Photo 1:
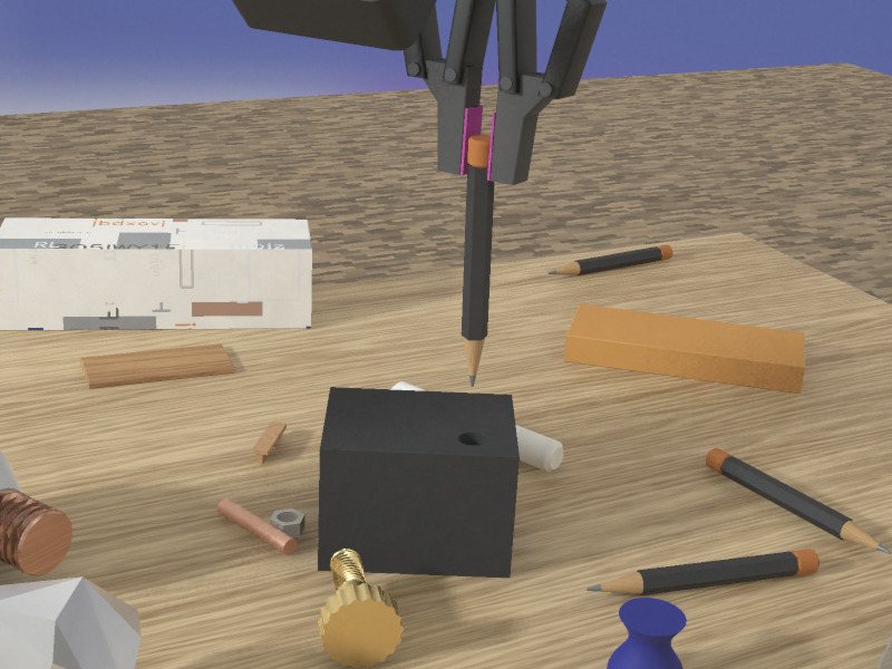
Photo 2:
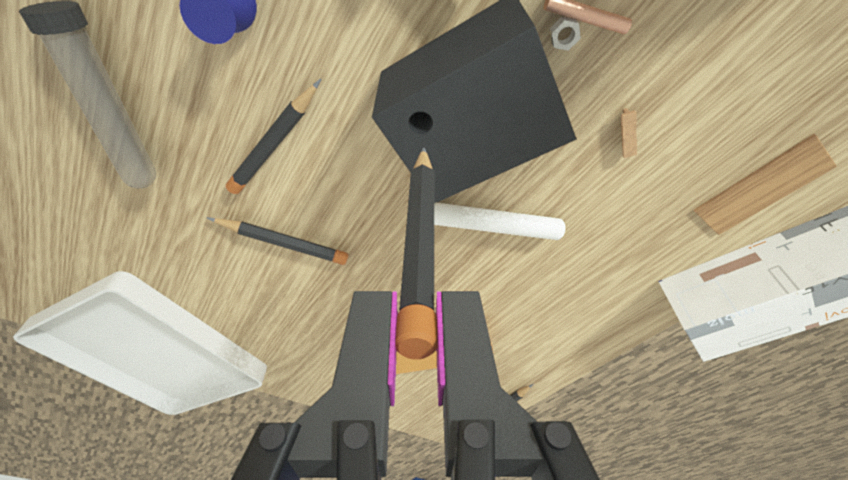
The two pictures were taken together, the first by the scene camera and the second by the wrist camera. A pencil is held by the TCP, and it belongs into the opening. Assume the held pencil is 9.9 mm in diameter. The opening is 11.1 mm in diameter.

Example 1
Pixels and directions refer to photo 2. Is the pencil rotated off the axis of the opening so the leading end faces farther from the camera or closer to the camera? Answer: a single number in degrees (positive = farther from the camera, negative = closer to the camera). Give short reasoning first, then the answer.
Leading end at [423, 148]
50 mm back along its center line: [420, 220]
If it were straight, that would be at [423, 229]
The difference has a component of 8.0 px closer to the camera
At about 2.38 px/mm, that's 8.0 / 2.38 = 3.4 mm
Its tail end leans asin(3.4 / 50) = 4° that way, so its leading end points farther from the camera
Answer: +4
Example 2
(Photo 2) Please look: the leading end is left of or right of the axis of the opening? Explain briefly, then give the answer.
Leading end at [423, 148], opening at [420, 122]
Gap along the axis ≈ 22.1 mm
Pushed straight in, it lands at [423, 123]
Its miss has a component of 3.3 px right
Scale that way ≈ 2.24 px/mm
Offset = 3.3 / 2.24 = 1.5 mm
Answer: Right
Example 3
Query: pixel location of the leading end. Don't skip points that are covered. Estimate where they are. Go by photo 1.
[472, 386]
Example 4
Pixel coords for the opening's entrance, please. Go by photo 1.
[472, 439]
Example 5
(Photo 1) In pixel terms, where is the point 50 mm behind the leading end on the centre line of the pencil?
[477, 266]
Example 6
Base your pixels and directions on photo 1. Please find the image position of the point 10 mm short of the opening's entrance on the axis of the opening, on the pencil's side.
[473, 415]
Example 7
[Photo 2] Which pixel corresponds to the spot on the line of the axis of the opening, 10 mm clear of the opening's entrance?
[420, 133]
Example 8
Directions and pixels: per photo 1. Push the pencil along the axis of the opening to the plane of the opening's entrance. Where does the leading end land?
[468, 437]
